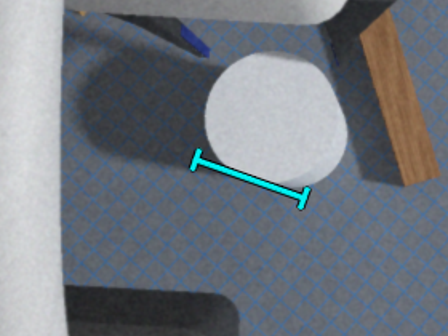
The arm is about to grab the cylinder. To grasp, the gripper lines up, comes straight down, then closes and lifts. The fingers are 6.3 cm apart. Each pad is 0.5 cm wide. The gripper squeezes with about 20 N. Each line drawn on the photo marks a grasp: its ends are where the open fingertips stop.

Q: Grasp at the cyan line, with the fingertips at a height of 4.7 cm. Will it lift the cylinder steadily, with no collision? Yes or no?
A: No
